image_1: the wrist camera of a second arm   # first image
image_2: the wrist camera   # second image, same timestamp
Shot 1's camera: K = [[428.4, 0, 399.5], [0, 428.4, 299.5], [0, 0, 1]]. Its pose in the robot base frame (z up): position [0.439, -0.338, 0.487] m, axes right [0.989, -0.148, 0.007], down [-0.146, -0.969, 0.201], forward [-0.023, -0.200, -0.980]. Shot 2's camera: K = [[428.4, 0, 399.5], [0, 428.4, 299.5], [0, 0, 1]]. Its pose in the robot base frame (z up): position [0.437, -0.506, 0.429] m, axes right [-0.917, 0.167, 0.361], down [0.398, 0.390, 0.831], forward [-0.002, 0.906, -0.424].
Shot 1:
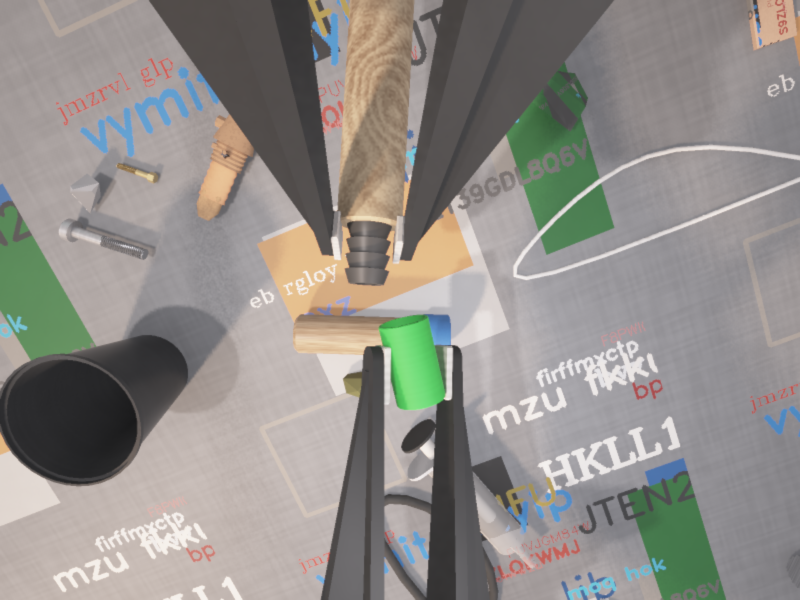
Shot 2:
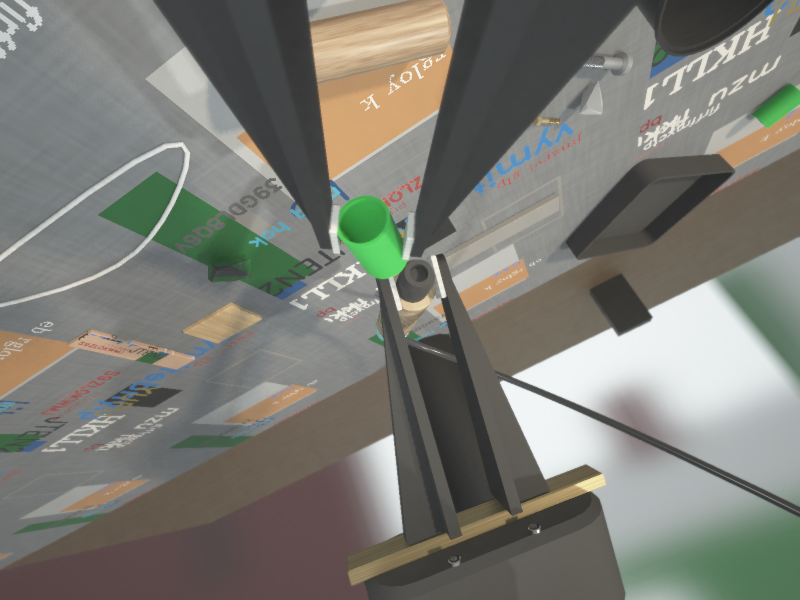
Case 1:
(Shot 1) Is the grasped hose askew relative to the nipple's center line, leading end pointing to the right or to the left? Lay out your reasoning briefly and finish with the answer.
Leading end at [403, 321]
20 mm back along its center line: [416, 377]
If it were straight, that would be at [399, 381]
The difference has a component of 16.6 px to the right
At about 2.98 px/mm, that's 16.6 / 2.98 = 5.6 mm
Its rear end leans asin(5.6 / 20) = 16° that way, so its leading end points to the left
=> Left
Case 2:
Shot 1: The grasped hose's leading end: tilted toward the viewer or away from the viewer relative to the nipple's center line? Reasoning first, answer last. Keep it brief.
If it were straight, the grasped hose would be seen about 90° from end-on
It's seen about 100° from end-on
Its rear end leans 100 - 90 = 10° away from the viewer, so its leading end points toward the viewer
=> Toward
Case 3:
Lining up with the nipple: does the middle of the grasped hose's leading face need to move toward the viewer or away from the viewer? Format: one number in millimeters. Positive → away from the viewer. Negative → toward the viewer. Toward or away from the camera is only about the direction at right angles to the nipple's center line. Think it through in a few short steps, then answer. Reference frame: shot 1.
Shot 1: leading end at [403, 321], nipple at [366, 284]
Shot 2: leading end at [384, 256], nipple at [419, 273]
Let g be the gap along the axis, d the offset away from shot 1's camera, and s the offset to the right in shot 1
s ≈ 12.6 mm
In shot 1 it looks 11.6 mm out along the axis: 1.0 g + 0.08 d = 11.6
In shot 2 it looks -13.5 mm across the axis (right is positive): -0.71 d - 0.71 s = -13.5
Solving: g = 11.1 mm, d = 6.4 mm
=> -6.4
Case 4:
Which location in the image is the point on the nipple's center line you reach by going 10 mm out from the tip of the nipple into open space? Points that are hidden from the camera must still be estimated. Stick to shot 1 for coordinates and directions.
[364, 315]
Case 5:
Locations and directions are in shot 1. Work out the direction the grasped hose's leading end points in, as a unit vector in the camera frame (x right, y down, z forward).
[-0.22, -0.97, -0.12]
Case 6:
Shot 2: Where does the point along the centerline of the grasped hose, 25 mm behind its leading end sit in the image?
[365, 224]
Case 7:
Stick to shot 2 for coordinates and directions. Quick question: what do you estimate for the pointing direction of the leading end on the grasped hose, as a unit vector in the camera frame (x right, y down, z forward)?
[0.21, 0.30, 0.93]
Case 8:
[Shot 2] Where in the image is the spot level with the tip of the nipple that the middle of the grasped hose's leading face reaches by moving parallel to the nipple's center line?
[382, 266]
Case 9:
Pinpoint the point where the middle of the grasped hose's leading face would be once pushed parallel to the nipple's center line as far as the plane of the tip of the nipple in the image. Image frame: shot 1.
[404, 287]
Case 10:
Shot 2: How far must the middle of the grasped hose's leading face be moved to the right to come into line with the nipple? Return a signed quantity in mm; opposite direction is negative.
14.0
